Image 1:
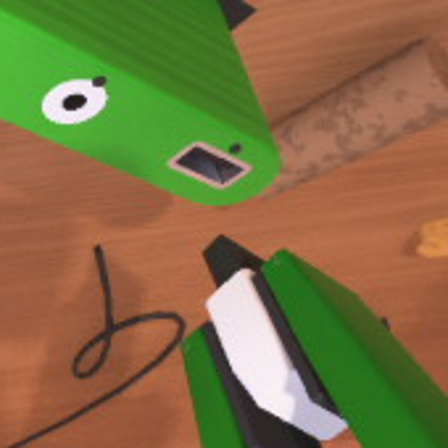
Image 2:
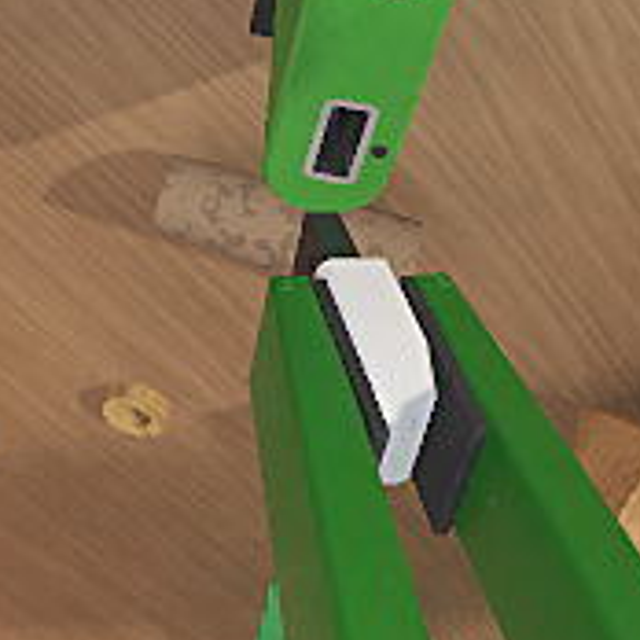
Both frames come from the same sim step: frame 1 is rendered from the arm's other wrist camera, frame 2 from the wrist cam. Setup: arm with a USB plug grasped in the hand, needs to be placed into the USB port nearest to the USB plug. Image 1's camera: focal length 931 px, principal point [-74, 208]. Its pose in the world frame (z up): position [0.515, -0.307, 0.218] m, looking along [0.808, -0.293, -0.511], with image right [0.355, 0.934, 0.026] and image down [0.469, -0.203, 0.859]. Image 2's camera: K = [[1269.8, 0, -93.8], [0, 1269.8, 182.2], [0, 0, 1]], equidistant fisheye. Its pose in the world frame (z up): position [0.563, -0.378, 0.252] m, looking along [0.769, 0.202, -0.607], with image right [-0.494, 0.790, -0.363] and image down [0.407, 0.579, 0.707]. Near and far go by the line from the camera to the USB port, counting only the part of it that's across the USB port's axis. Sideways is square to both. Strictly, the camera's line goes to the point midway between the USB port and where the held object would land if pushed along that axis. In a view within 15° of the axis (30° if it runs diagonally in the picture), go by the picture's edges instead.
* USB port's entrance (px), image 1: [209, 165]
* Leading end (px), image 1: [238, 260]
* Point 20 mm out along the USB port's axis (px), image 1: [245, 269]
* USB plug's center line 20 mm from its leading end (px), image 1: [279, 344]
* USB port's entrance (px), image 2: [340, 142]
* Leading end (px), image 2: [312, 252]
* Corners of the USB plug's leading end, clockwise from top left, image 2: [303, 210], [339, 210], [321, 292], [286, 293]
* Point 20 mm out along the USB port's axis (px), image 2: [334, 265]
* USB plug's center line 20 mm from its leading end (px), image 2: [359, 360]
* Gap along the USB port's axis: 16.2 mm
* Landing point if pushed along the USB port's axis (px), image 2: [318, 154]
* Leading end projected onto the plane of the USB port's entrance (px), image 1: [210, 178]
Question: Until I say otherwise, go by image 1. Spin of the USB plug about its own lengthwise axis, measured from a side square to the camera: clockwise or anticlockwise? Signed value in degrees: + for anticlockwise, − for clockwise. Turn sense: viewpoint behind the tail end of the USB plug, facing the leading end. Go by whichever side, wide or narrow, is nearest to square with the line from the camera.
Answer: 26
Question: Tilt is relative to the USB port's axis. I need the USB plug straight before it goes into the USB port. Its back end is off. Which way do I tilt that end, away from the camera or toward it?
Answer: Away from the camera.
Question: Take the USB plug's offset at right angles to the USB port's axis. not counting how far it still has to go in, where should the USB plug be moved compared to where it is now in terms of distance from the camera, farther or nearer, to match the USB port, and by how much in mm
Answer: nearer, 3.6 mm
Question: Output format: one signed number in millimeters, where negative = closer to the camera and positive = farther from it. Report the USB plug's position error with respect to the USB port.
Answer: 3.6
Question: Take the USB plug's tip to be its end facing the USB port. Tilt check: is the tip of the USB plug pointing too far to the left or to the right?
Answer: left
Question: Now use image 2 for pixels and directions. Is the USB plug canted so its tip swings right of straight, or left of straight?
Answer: Left
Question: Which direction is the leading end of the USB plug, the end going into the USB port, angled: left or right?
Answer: left
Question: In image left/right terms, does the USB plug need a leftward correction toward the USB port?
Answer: No
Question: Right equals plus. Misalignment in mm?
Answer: -2.7 mm
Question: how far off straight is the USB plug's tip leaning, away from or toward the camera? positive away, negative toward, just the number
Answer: +14°
